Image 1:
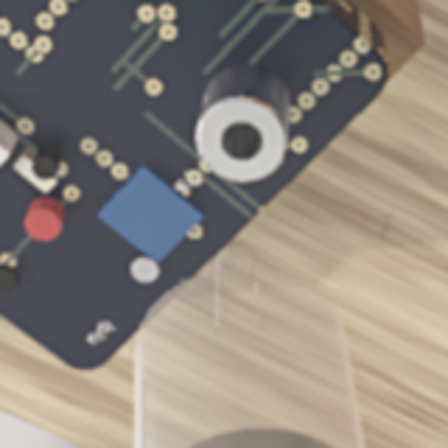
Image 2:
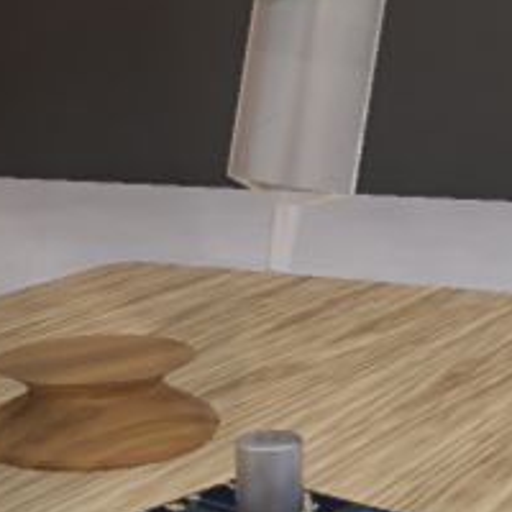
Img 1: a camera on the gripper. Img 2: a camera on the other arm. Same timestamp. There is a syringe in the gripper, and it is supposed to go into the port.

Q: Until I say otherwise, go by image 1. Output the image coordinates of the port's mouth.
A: (242, 141)
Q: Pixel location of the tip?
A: (233, 260)
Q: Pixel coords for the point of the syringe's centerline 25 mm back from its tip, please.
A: (248, 429)
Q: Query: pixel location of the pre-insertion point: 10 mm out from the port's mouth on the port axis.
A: (237, 175)
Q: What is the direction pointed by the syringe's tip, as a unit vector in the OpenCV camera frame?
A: [-0.11, -0.61, 0.79]
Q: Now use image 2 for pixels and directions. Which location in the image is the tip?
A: (276, 272)
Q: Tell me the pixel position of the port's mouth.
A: (268, 438)
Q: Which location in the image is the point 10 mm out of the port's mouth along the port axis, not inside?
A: (266, 378)
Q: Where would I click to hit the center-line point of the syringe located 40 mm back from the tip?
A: (316, 21)
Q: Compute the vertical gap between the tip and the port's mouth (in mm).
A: 27.2 mm
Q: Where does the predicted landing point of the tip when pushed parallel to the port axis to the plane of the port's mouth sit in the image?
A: (281, 437)
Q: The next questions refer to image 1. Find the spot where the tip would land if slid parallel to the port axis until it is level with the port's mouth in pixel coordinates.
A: (247, 156)
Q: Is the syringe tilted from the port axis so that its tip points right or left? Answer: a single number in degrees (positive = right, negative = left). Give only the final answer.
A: -8
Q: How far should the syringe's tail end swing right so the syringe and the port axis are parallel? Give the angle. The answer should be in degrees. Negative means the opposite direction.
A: -8
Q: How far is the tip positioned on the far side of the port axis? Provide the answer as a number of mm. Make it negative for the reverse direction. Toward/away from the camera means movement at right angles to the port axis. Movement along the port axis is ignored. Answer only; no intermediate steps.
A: +1.9
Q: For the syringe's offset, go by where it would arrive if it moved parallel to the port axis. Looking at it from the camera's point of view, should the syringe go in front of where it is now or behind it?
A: front
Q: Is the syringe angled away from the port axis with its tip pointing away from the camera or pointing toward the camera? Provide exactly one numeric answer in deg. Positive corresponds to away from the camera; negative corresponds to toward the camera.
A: -10
